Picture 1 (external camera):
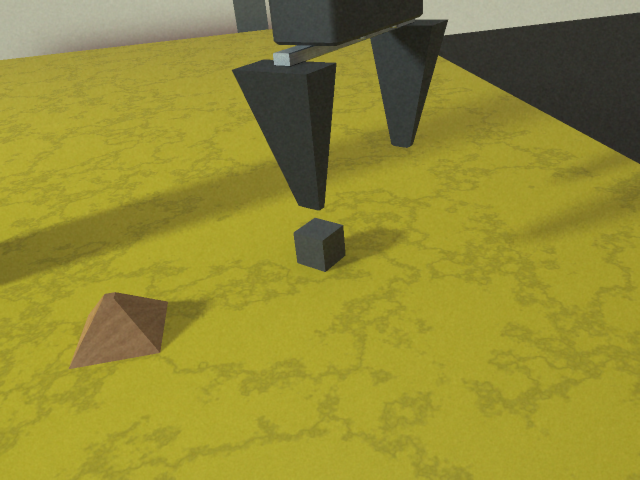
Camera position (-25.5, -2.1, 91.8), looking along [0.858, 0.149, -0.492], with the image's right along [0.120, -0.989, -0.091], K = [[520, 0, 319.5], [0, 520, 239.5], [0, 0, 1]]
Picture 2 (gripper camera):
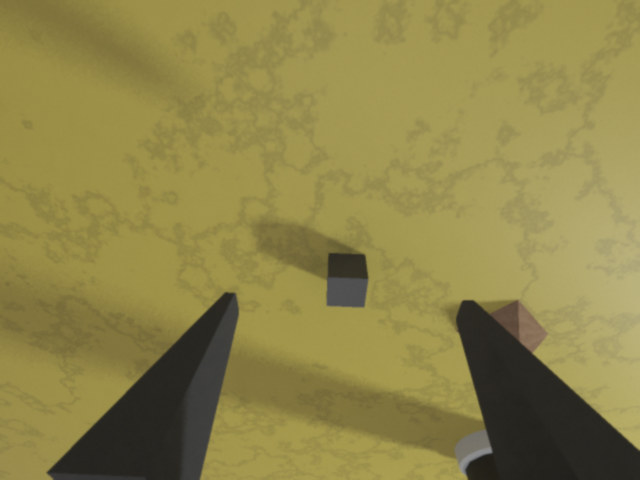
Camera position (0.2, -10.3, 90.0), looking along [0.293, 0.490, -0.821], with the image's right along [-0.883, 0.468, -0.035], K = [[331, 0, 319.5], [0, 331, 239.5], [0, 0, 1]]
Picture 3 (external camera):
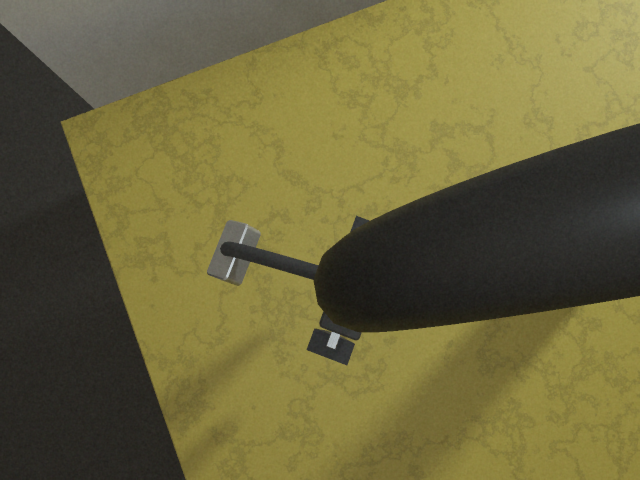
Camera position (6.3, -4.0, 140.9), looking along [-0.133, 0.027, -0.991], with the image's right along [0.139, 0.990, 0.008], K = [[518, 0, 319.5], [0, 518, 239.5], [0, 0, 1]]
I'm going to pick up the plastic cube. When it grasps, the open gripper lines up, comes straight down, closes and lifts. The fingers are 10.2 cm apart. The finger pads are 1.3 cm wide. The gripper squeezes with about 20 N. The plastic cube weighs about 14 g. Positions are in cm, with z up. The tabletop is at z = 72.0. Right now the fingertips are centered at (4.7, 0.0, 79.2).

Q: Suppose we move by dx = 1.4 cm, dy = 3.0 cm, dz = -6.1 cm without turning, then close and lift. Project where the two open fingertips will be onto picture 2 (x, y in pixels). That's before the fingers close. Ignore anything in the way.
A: (268, 271) and (420, 276)

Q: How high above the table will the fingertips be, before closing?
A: 1.0 cm

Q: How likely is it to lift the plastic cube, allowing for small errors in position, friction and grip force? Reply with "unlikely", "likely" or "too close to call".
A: likely
